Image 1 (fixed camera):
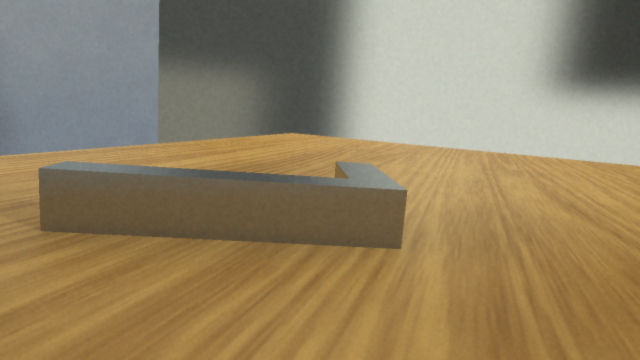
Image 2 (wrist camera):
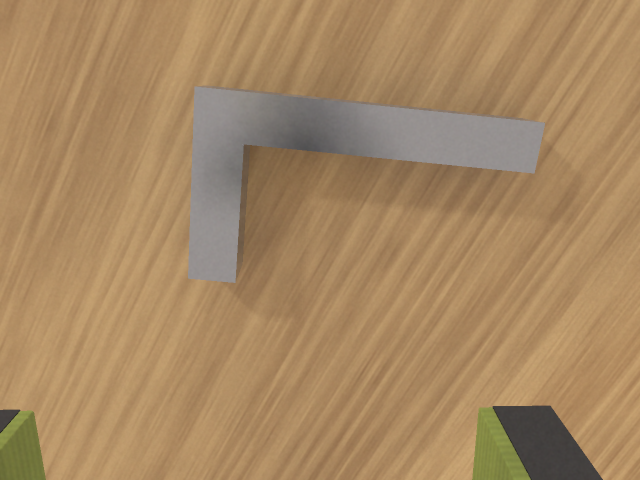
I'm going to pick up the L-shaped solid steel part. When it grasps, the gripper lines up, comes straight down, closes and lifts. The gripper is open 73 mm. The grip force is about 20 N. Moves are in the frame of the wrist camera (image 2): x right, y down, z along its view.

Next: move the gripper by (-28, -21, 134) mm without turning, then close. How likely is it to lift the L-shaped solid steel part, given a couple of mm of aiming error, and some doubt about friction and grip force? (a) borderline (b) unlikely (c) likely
a

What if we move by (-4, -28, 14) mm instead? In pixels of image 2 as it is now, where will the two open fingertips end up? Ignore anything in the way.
(61, 283) and (435, 280)

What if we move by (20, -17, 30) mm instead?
(201, 323) and (528, 321)

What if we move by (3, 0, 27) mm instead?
(117, 405) and (451, 403)

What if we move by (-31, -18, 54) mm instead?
(27, 308) and (300, 306)
